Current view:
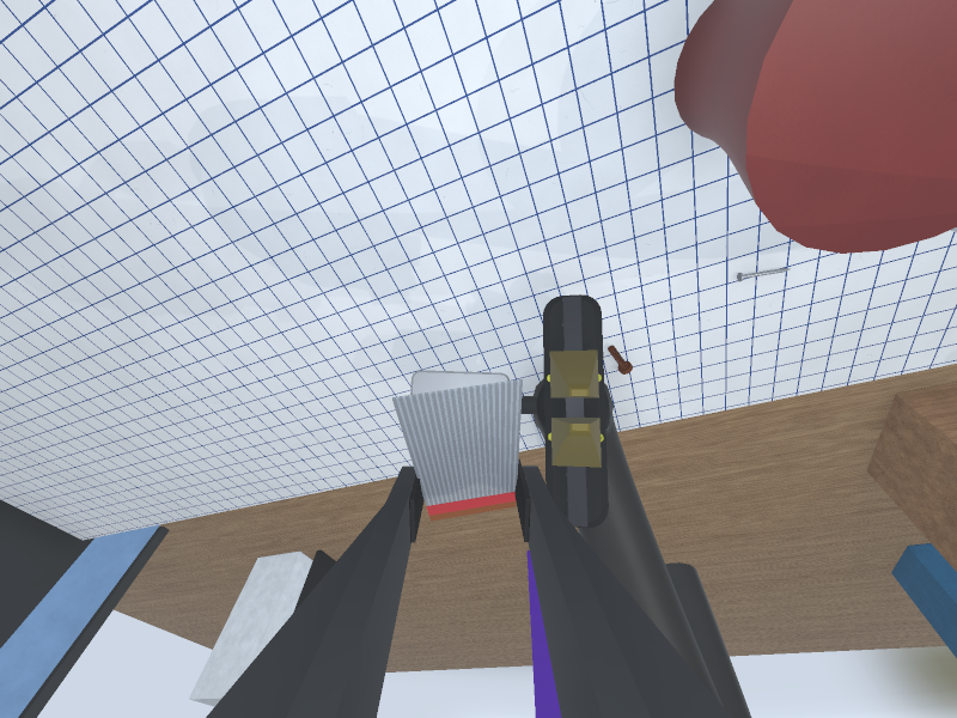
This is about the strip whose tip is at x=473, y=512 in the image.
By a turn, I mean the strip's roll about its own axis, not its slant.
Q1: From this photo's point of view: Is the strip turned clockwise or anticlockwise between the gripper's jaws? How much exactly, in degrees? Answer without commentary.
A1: 8° anticlockwise

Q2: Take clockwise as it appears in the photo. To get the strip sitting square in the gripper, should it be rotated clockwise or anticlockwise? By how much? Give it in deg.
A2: 8° clockwise

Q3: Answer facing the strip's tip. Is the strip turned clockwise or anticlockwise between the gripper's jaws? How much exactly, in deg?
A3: 8° clockwise
